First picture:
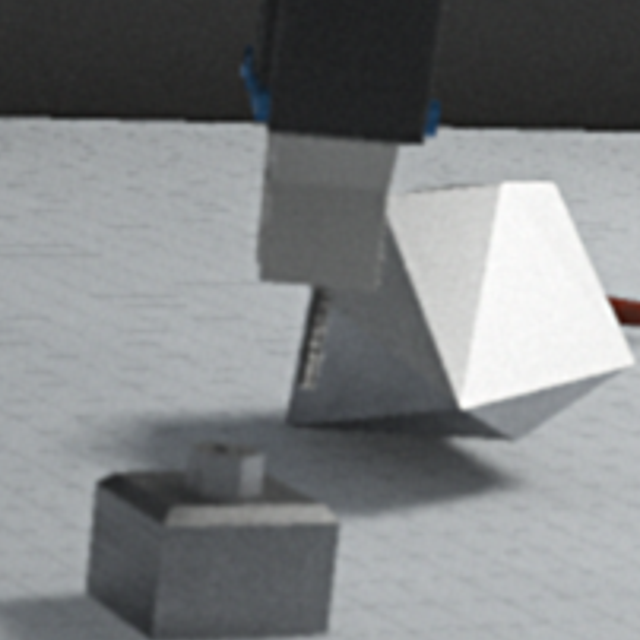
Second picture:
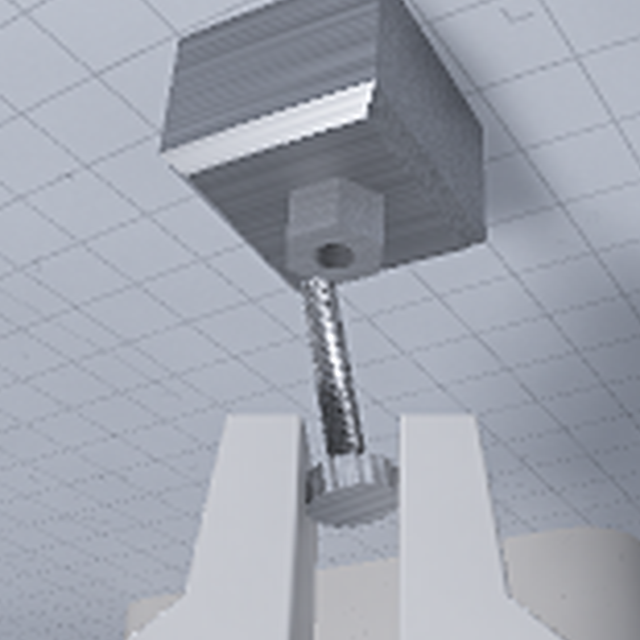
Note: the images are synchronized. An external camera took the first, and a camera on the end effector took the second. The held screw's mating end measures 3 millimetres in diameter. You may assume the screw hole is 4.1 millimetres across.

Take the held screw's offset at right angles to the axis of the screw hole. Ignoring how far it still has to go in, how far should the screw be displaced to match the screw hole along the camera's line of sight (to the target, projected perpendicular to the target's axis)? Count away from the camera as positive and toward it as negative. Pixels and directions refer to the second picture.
+9.4 mm
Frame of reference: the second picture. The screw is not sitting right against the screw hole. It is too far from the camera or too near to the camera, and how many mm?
Too near to the camera, by 9.4 mm.
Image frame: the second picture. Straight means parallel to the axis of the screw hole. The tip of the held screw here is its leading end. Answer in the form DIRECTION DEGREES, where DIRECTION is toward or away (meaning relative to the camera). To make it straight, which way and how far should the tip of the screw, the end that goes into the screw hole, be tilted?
toward 5
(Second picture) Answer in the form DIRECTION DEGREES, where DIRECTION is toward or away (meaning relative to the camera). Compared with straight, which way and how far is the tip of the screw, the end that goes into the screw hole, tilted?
away 5
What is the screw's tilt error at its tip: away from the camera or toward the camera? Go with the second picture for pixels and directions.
The tip is off by 5° away from the camera.
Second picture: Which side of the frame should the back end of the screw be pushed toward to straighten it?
Left
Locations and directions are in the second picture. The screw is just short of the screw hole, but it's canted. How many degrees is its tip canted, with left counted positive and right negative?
+10°
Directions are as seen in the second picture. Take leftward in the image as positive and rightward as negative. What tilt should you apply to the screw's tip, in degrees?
-10°
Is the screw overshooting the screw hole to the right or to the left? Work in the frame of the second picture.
left
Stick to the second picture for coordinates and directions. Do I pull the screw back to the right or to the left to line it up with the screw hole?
right
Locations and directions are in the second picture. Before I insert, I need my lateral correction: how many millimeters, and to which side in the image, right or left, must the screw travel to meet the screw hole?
1.2 mm, right
